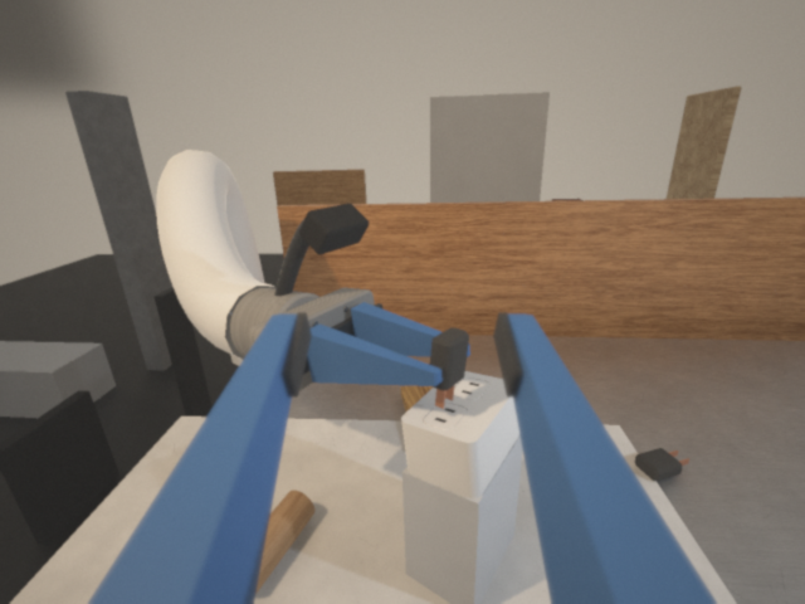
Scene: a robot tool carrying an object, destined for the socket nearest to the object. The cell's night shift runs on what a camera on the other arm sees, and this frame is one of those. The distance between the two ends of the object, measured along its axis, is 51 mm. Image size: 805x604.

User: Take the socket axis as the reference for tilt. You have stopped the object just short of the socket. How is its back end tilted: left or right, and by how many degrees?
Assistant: Right, 10°
